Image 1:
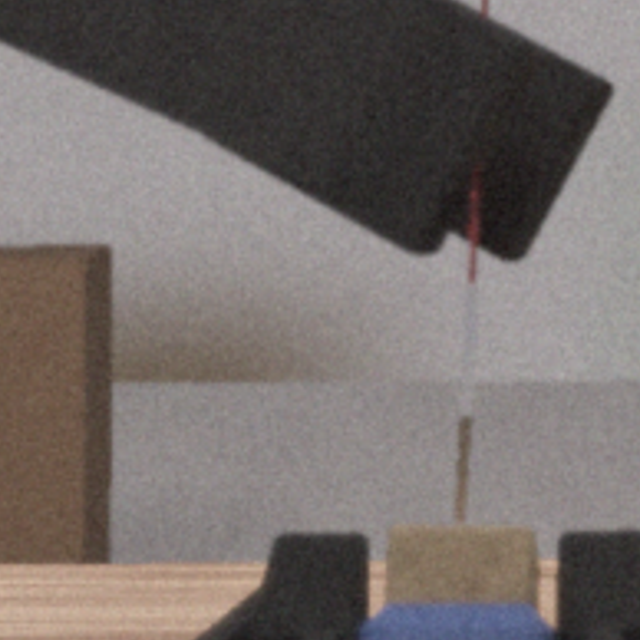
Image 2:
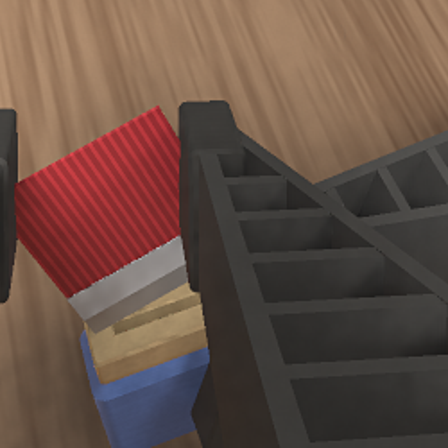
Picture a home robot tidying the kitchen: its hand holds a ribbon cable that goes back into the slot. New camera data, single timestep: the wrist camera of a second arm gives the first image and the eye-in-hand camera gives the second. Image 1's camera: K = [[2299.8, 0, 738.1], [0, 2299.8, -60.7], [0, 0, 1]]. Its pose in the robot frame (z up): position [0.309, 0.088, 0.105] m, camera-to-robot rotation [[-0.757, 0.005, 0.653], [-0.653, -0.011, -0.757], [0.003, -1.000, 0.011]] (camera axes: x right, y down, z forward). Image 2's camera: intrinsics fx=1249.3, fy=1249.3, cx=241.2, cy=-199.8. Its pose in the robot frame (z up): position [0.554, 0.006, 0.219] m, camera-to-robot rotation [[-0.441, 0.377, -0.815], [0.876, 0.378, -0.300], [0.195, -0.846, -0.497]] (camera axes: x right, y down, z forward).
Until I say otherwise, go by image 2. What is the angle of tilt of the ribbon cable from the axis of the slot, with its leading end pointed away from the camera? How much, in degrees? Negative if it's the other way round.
+1
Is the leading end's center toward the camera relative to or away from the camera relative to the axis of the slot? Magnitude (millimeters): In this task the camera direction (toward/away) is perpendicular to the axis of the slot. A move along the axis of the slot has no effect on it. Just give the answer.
toward, 1.2 mm
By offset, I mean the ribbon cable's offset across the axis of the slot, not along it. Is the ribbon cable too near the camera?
Yes
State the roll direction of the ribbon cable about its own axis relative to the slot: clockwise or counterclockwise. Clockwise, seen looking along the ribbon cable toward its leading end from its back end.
counterclockwise
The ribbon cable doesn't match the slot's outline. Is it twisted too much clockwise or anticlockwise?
anticlockwise
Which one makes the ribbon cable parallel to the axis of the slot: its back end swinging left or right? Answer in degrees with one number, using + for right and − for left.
+12
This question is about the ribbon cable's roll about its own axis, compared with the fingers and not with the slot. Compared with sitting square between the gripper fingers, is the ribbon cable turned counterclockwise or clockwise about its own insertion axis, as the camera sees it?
Counterclockwise
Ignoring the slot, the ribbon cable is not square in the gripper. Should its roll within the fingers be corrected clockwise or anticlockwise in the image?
Clockwise
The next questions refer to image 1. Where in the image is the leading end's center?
[462, 471]
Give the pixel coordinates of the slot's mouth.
[471, 546]
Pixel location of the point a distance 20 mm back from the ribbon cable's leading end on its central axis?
[474, 228]
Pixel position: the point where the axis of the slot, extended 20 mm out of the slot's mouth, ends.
[482, 274]
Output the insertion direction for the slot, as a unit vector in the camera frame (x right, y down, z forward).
[0.00, 0.94, -0.33]
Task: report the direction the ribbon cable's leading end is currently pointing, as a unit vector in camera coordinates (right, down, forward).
[0.02, 0.85, -0.52]
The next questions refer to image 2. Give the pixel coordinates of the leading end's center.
[170, 289]
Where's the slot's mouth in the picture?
[196, 298]
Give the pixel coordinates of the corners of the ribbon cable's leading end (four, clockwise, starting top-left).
[95, 328], [242, 245], [244, 249], [96, 333]
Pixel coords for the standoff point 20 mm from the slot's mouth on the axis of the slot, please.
[175, 214]
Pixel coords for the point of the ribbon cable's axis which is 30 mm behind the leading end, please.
[88, 173]
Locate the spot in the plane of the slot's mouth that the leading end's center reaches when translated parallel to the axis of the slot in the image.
[175, 312]
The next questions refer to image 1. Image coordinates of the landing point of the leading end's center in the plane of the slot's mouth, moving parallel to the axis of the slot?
[459, 550]
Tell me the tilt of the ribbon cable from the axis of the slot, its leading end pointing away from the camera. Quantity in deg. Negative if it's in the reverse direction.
-12
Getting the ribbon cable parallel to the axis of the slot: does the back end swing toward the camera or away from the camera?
toward
